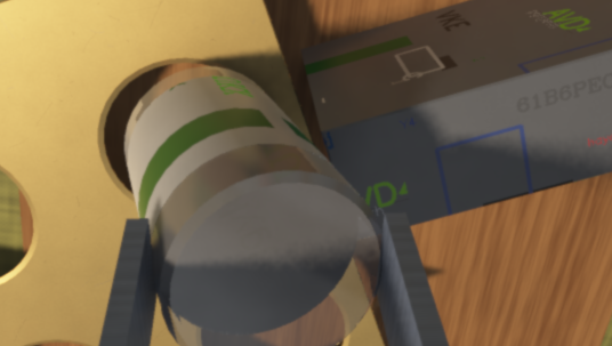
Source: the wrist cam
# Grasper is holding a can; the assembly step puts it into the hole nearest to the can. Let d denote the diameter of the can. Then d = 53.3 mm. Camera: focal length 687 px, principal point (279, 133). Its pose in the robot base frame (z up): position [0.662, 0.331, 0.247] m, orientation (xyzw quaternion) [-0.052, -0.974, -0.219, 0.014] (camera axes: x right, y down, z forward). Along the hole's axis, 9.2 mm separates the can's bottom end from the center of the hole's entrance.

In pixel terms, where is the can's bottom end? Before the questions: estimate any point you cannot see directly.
(203, 140)

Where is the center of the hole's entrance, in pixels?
(188, 143)

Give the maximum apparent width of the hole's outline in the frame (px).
169

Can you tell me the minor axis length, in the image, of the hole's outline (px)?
150

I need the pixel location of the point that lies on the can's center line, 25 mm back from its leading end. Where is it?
(218, 169)

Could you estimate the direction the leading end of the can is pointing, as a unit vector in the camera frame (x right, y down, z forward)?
[-0.29, -0.34, 0.89]

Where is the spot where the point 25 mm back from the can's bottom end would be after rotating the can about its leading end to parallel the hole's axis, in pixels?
(199, 175)

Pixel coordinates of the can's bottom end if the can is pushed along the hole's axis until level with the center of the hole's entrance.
(204, 129)

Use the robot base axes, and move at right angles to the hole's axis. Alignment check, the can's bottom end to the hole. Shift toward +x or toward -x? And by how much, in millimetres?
6.4 mm +x

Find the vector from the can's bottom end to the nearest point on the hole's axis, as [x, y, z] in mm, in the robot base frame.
[6.4, 4.7, 0.0]

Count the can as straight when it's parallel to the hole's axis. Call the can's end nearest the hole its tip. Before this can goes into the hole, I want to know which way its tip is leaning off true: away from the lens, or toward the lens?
Away from the lens

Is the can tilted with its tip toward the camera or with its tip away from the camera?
It's tilted 6° with its tip away from the camera.

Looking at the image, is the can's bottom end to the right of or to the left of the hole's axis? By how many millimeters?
4.9 mm right

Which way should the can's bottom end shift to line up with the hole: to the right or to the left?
Left

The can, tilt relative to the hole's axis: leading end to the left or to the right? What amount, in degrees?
13° left

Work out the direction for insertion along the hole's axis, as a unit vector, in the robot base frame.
[0.00, 0.00, -1.00]

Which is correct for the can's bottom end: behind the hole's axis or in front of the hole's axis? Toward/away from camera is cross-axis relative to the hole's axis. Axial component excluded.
In front

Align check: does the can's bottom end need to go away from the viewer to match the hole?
Yes

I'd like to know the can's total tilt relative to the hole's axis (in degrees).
14
